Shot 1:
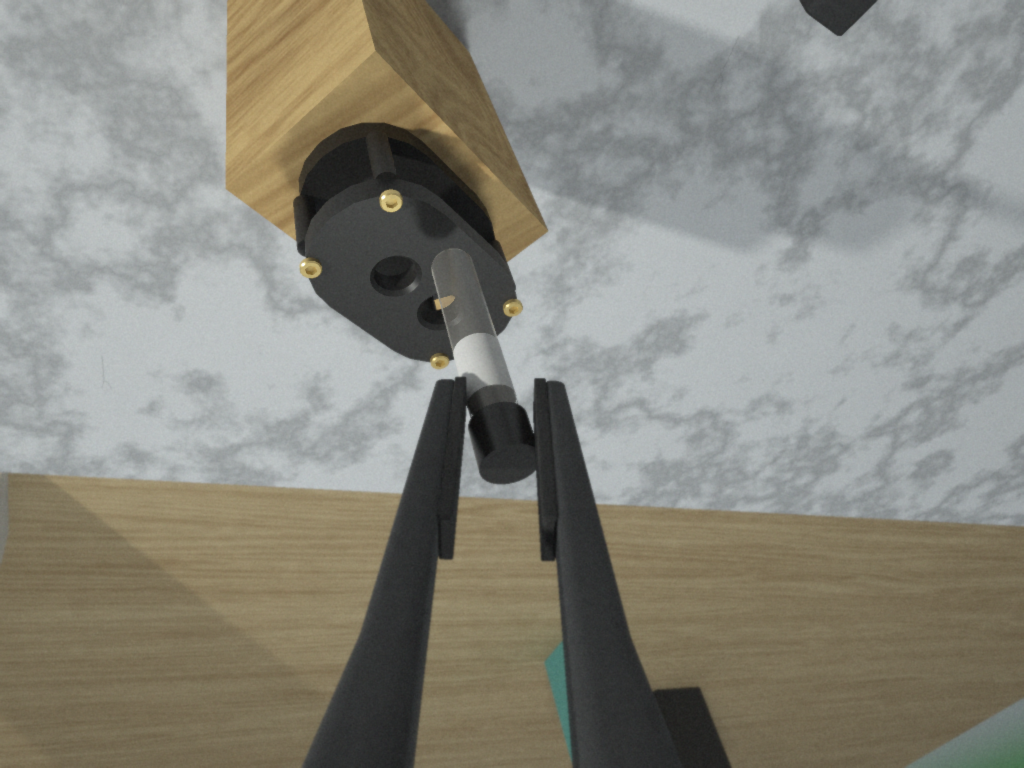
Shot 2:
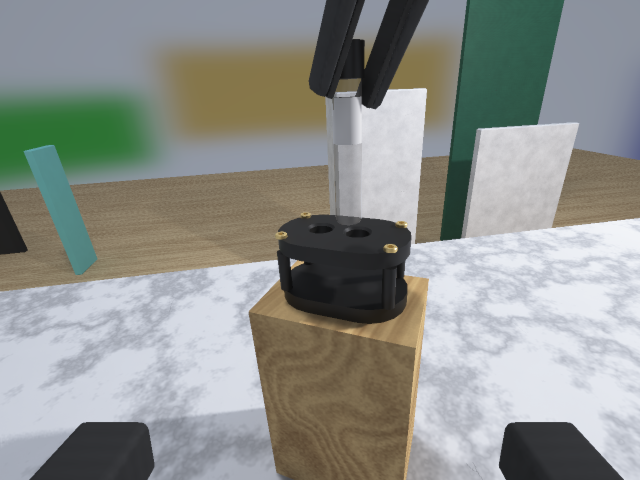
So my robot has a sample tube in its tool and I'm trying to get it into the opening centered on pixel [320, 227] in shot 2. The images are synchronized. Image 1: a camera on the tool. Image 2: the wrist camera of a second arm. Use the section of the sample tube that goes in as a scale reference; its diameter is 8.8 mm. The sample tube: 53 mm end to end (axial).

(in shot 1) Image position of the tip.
(451, 263)
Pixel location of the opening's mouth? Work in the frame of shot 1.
(441, 312)
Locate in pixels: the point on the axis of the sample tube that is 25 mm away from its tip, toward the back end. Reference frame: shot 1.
(475, 346)
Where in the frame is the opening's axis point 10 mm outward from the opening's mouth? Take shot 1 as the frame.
(448, 340)
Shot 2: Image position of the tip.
(348, 221)
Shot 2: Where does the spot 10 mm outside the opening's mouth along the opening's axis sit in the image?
(319, 204)
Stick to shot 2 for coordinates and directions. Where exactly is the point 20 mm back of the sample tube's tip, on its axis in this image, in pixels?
(347, 162)
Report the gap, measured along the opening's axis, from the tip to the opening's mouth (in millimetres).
10.2
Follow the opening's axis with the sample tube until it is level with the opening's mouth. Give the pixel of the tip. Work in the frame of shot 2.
(348, 247)
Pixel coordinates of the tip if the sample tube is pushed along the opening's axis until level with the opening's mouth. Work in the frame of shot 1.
(442, 234)
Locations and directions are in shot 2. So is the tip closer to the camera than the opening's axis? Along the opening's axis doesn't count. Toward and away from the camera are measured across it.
yes
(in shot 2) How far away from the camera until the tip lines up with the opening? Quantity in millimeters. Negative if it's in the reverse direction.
19.6
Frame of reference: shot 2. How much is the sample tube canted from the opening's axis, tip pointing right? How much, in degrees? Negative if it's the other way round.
0
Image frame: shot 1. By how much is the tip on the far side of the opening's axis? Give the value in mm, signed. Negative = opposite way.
-21.7
